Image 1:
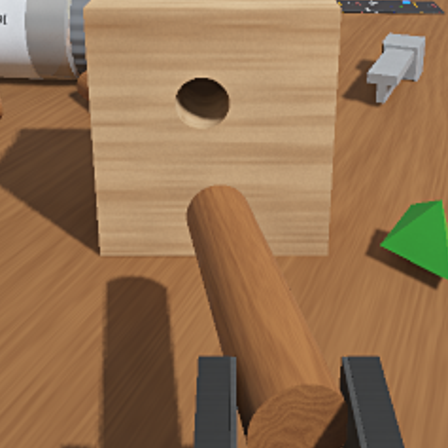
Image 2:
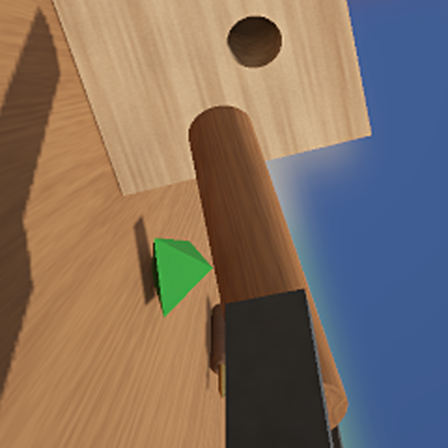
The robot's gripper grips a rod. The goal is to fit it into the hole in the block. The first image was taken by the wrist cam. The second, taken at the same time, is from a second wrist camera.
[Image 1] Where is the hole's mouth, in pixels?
(202, 103)
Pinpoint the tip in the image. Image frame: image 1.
(217, 214)
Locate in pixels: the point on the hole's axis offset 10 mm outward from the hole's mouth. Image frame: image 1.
(201, 116)
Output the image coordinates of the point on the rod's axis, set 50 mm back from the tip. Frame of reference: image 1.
(268, 347)
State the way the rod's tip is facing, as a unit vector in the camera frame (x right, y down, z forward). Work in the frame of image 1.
[-0.18, -0.25, 0.95]
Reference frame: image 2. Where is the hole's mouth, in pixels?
(254, 42)
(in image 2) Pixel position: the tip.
(220, 132)
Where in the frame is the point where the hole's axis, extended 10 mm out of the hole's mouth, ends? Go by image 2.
(257, 54)
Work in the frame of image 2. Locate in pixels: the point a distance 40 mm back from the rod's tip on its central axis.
(256, 263)
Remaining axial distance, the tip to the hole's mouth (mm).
39.5 mm
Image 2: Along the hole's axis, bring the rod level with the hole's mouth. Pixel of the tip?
(214, 68)
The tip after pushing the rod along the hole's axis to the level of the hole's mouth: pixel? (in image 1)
(219, 145)
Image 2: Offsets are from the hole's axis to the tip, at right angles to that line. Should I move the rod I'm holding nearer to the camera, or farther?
I should move it nearer.
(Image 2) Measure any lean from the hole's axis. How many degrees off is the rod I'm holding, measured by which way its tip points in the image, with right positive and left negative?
-5°
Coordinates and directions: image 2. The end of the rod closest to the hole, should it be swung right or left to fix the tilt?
It should be swung right.
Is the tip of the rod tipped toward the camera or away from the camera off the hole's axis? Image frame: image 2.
Toward
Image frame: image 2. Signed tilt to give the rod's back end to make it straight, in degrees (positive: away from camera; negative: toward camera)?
-10°
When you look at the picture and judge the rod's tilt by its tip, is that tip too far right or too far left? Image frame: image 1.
The tip is too far left.
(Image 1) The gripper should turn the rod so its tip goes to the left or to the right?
So the tip goes to the right.
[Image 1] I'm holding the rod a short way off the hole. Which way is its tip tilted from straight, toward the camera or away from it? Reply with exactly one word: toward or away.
away
